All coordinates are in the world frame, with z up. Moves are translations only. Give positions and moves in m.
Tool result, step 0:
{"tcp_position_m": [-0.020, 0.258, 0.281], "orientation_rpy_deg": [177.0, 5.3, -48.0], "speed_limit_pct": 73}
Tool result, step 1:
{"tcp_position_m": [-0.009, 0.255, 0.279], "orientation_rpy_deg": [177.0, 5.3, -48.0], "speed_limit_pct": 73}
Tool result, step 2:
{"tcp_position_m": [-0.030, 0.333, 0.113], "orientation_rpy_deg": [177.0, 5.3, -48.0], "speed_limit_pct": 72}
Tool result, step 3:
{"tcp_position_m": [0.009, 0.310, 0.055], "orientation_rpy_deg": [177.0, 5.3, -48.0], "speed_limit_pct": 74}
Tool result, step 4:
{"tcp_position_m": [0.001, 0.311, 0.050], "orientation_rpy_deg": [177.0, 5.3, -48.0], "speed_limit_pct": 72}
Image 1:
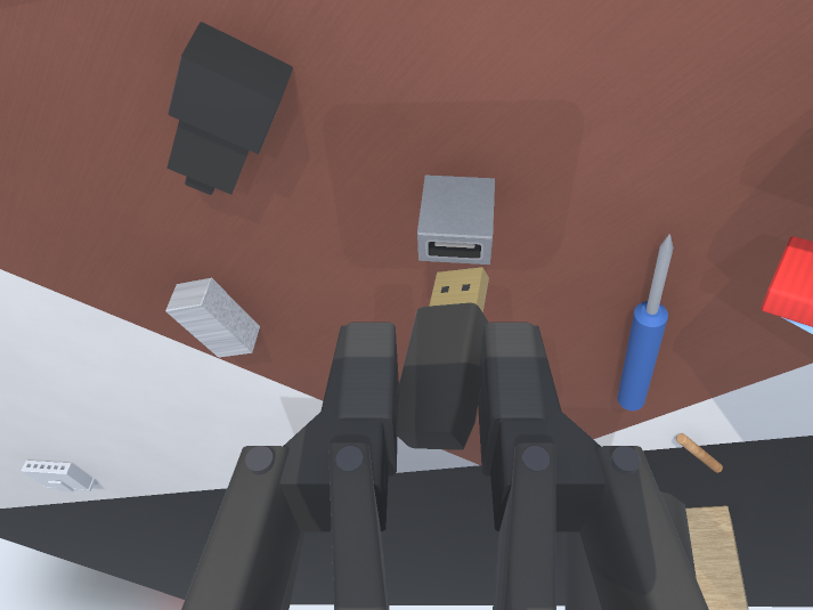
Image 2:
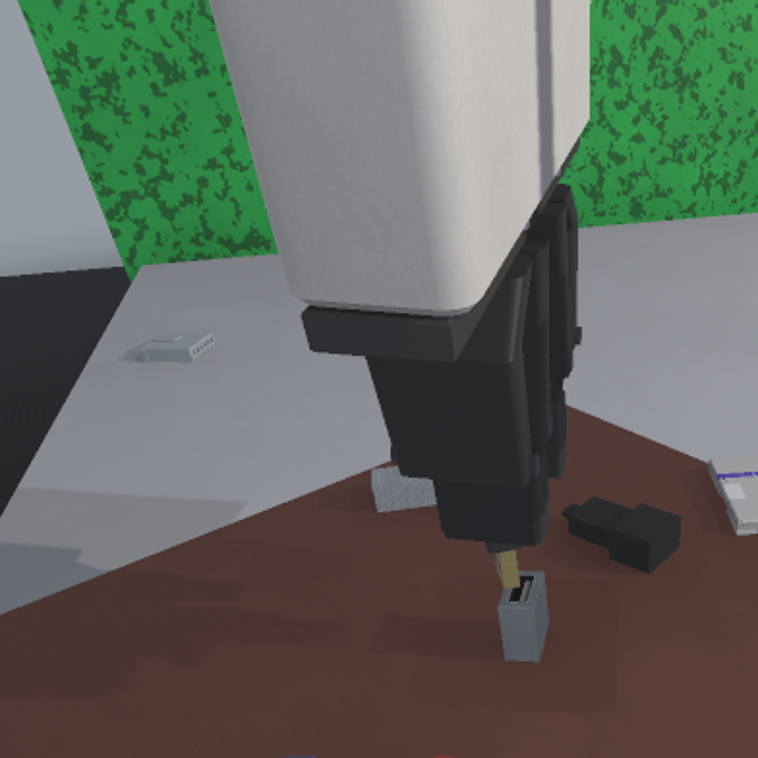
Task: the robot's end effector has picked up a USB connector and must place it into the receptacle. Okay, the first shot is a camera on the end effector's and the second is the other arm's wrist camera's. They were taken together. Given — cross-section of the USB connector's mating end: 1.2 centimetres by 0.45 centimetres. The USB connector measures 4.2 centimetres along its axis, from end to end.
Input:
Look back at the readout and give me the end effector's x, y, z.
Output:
[0.001, 0.311, 0.050]
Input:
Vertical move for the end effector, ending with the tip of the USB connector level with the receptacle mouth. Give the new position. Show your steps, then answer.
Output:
Now at [0.001, 0.311, 0.050]
Move by [0.000, 0.000, -0.005]
x: 0.001 + 0.000 = 0.001
y: 0.311 + 0.000 = 0.311
z: 0.050 - 0.005 = 0.045
=> [0.001, 0.311, 0.045]
